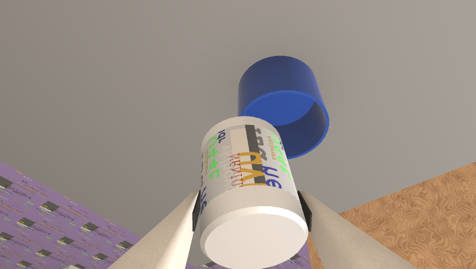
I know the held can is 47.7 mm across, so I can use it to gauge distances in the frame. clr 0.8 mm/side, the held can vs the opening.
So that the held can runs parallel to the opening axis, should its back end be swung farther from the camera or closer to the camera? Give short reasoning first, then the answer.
If it were straight, the held can would be seen about 44° from end-on
It's seen about 41° from end-on
Its back end leans 44 - 41 = 3° closer to the camera, so its leading end points farther from the camera
So: Farther

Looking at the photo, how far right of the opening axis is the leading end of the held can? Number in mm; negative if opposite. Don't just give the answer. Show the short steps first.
Leading end at (241, 146), opening at (282, 128)
Gap along the axis ≈ 2.4 mm
Pushed straight in, it lands at (241, 143)
Its miss has a component of 42.5 px left
Scale that way ≈ 1.7 px/mm
Offset = 42.5 / 1.7 = 25.0 mm
So: -25.0

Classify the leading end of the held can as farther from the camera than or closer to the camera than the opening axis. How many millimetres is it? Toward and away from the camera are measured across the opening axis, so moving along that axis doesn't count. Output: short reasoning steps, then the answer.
Leading end at (241, 146), opening at (282, 128)
Gap along the axis ≈ 2.4 mm
Pushed straight in, it lands at (241, 143)
Its miss has a component of 12.5 px farther from the camera
Scale that way ≈ 1.26 px/mm
Offset = 12.5 / 1.26 = 9.9 mm
So: Farther, 9.9 mm

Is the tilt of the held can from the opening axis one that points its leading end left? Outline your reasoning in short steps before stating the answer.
Leading end at (241, 146)
50 mm back along its center line: (251, 215)
If it were straight, that would be at (241, 218)
The difference has a component of 10.3 px right
At about 2.1 px/mm, that's 10.3 / 2.1 = 4.9 mm
Its back end leans asin(4.9 / 50) = 6° that way, so its leading end points left
So: Yes

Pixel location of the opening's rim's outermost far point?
(283, 158)

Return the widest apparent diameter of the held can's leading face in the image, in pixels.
73 px

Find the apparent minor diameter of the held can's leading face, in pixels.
54 px

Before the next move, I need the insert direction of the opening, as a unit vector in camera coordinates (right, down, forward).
[0.01, -0.66, 0.75]

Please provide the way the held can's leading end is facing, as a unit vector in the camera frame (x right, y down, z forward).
[-0.08, -0.62, 0.78]
